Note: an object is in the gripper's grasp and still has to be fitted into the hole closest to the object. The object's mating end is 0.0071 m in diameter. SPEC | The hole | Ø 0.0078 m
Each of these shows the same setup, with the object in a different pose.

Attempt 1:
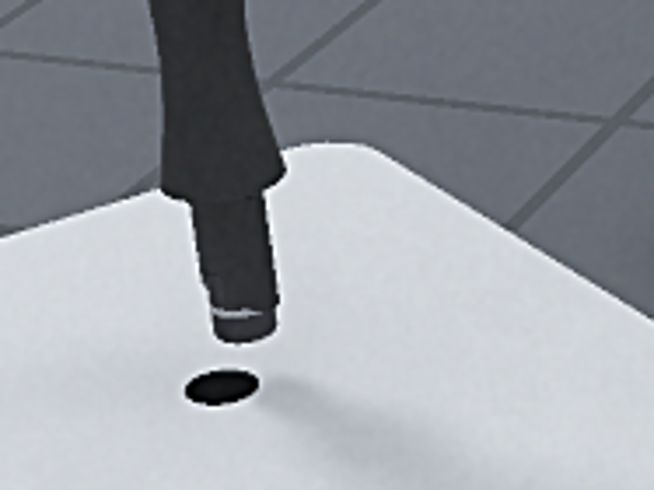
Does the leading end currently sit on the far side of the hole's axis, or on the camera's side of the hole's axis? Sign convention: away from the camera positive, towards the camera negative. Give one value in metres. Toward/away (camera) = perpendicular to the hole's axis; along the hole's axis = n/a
0.0018

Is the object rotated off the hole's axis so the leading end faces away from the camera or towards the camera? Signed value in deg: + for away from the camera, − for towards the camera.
-2
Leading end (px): x=246, y=330
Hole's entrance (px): x=221, y=387
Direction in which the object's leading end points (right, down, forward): [0.14, 0.94, 0.32]

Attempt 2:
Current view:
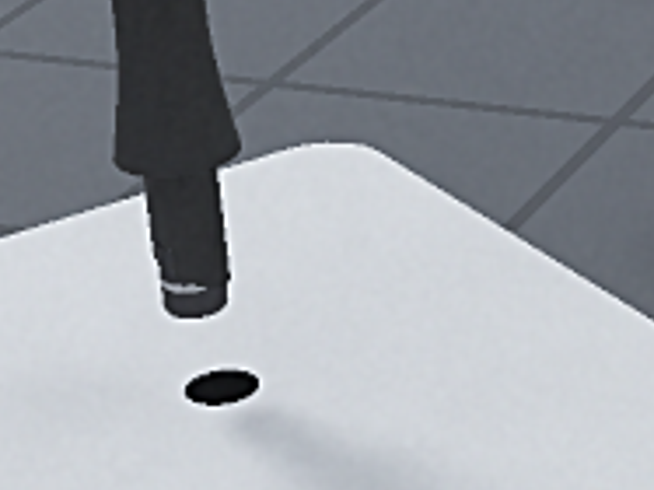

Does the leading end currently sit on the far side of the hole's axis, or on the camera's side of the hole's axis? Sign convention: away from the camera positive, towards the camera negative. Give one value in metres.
-0.0004

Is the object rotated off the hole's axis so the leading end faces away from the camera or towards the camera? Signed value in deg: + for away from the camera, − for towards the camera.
0
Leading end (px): x=196, y=304
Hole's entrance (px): x=221, y=387
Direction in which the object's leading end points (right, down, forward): [0.10, 0.93, 0.36]

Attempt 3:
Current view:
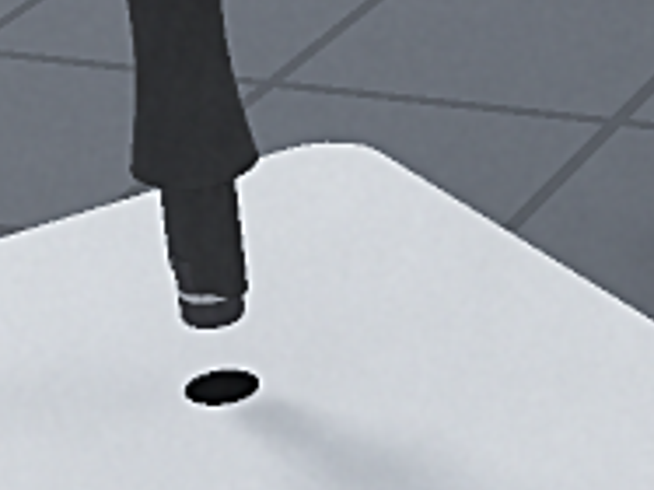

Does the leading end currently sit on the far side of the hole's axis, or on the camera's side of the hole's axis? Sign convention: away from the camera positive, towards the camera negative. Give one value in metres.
0.0000

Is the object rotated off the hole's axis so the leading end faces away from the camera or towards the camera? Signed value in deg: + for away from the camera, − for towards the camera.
0
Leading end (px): x=213, y=315
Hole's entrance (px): x=221, y=387
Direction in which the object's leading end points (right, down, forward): [0.10, 0.93, 0.36]

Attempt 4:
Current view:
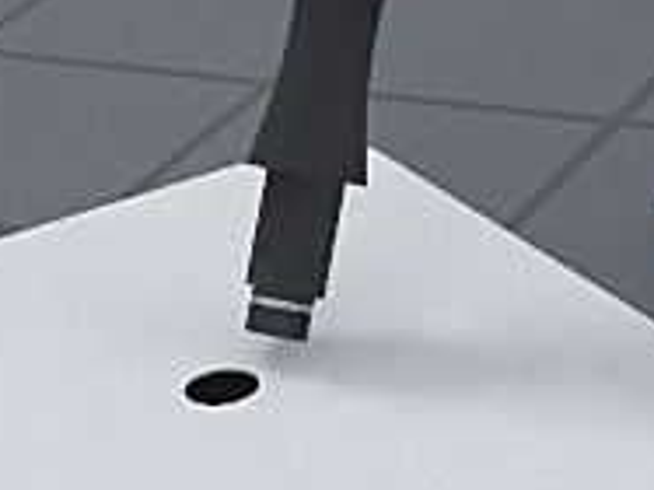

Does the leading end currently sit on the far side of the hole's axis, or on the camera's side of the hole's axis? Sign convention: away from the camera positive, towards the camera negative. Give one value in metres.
0.0065

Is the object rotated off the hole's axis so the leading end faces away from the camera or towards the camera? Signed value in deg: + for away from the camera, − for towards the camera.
-25
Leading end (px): x=275, y=336
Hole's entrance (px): x=221, y=387
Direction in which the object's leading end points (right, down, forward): [-0.19, 0.98, -0.06]

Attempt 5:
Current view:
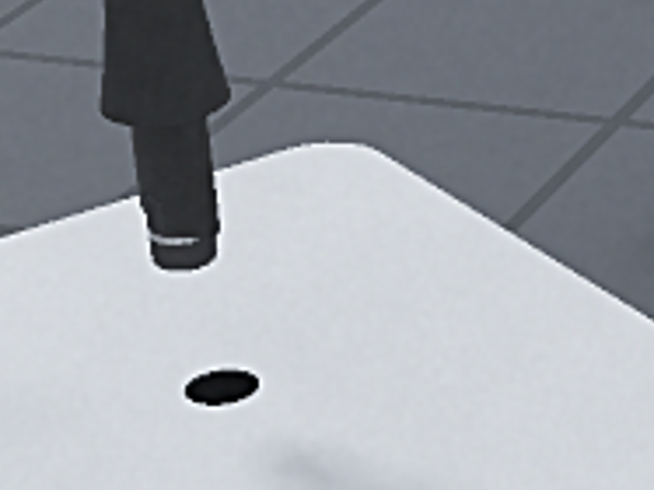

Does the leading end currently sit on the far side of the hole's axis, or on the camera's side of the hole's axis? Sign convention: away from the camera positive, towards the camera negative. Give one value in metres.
-0.0041

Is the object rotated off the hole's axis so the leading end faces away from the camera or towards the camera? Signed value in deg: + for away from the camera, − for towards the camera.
0
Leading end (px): x=185, y=257
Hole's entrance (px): x=221, y=387
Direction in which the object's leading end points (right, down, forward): [0.10, 0.93, 0.36]

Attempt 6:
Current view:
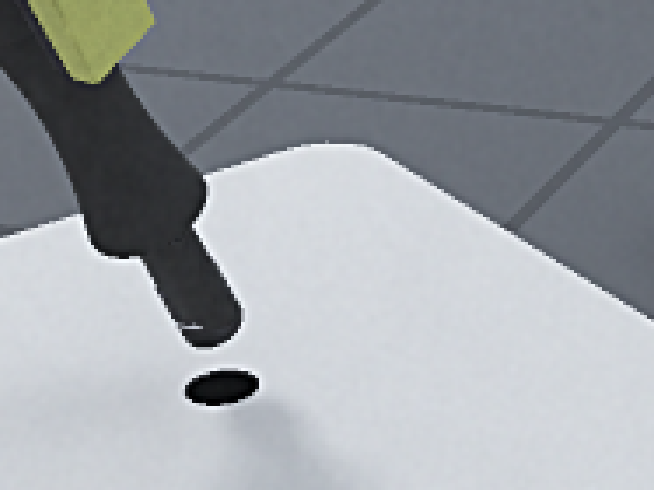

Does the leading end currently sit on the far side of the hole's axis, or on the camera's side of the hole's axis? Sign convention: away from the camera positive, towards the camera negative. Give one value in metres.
0.0001

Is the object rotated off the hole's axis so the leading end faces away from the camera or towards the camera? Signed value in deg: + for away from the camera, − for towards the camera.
16
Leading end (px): x=214, y=325
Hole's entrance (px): x=221, y=387
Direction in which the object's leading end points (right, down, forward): [0.38, 0.72, 0.58]

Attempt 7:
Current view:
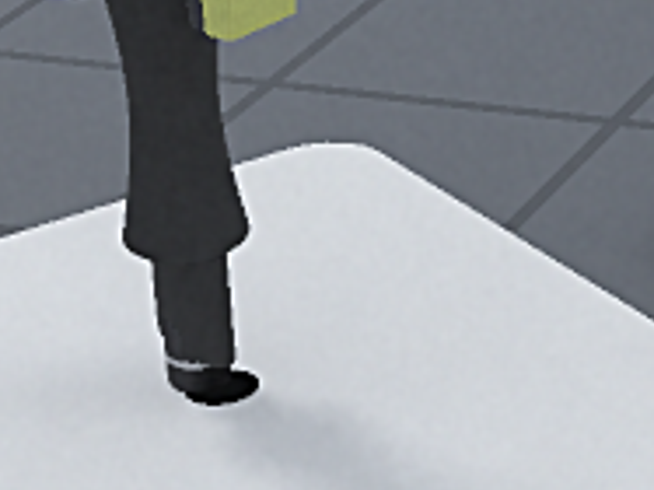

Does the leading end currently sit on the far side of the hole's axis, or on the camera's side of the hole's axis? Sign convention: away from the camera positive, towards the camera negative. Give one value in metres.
0.0021

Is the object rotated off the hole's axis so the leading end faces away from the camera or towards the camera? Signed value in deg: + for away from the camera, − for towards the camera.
3
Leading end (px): x=199, y=378
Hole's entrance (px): x=221, y=387
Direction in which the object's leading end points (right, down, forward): [0.07, 0.91, 0.41]

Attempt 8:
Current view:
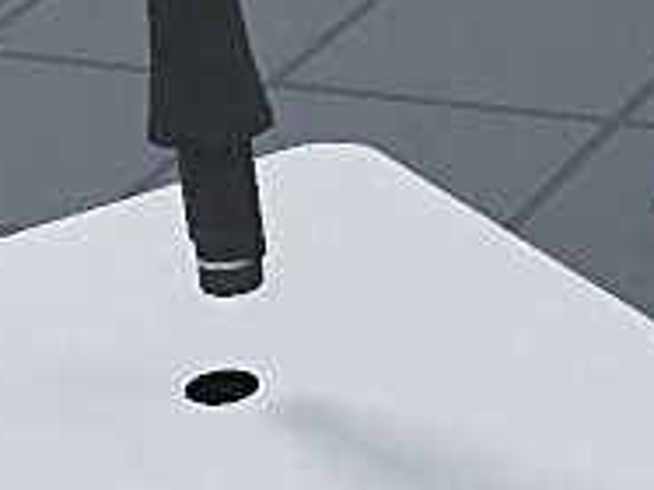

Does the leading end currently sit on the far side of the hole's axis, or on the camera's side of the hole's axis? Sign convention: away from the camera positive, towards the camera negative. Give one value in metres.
0.0009

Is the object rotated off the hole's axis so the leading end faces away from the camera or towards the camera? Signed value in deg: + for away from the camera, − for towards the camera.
-5
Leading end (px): x=232, y=285
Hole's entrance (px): x=221, y=387
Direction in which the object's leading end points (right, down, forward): [0.13, 0.95, 0.28]
